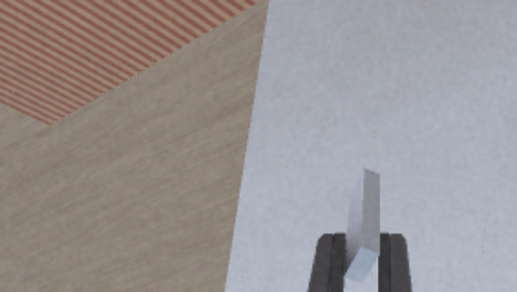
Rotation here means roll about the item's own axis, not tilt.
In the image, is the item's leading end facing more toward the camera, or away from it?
away
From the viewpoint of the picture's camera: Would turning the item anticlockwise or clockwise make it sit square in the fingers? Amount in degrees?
anticlockwise, 26°
